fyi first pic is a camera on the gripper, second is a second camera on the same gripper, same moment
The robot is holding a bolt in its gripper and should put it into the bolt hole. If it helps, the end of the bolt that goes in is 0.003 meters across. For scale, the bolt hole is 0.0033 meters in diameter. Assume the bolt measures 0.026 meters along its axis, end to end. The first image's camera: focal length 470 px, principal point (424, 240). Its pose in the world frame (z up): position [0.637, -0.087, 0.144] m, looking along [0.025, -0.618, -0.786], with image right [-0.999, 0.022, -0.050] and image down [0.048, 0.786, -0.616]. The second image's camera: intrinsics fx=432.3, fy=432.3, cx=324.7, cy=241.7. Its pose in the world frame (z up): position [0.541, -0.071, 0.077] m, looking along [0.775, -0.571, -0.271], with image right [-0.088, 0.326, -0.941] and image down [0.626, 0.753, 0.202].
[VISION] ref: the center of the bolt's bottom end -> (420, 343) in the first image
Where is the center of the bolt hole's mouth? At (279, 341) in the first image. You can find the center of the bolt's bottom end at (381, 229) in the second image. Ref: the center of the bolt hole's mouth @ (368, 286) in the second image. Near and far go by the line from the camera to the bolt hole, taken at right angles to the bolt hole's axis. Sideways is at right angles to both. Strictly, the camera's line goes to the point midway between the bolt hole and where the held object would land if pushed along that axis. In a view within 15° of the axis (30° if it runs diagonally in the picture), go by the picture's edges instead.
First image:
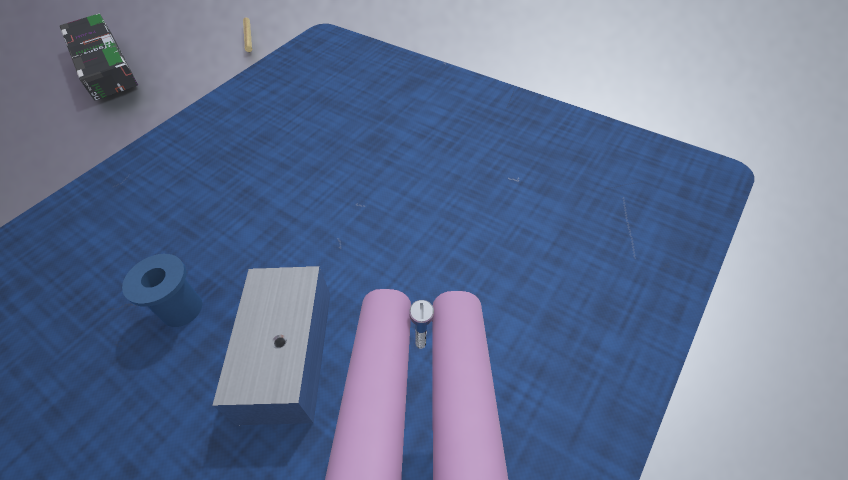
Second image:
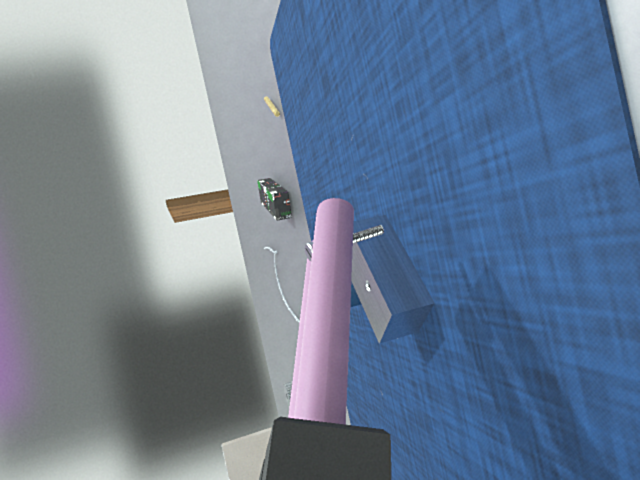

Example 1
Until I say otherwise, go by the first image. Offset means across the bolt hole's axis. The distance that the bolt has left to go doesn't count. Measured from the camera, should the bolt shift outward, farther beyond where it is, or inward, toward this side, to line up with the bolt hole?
Outward
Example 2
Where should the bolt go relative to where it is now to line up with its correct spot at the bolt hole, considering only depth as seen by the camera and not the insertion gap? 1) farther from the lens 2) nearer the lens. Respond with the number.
1
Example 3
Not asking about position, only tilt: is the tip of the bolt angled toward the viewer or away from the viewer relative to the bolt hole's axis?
Away
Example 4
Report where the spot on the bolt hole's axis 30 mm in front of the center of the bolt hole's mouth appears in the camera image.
(243, 287)
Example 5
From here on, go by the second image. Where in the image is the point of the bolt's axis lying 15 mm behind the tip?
(340, 242)
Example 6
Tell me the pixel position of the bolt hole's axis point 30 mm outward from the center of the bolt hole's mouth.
(296, 304)
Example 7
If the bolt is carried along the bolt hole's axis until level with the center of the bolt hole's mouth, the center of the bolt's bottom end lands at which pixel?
(396, 226)
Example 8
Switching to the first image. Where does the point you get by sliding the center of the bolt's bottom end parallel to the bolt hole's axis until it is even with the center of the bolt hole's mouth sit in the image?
(421, 351)
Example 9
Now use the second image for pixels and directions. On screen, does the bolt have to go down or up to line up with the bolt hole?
Down
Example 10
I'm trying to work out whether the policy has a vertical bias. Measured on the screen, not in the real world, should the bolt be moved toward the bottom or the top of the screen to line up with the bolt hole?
Bottom
